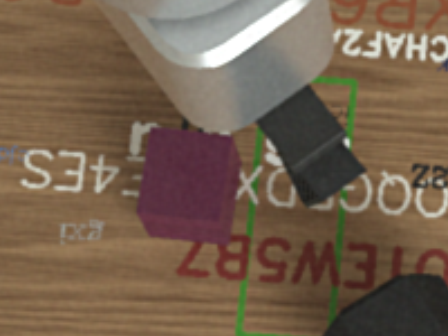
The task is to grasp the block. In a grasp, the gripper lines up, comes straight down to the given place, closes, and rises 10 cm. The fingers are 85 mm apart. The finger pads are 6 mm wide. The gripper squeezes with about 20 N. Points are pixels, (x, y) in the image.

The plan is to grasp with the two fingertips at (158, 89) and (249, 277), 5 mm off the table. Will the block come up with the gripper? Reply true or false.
true
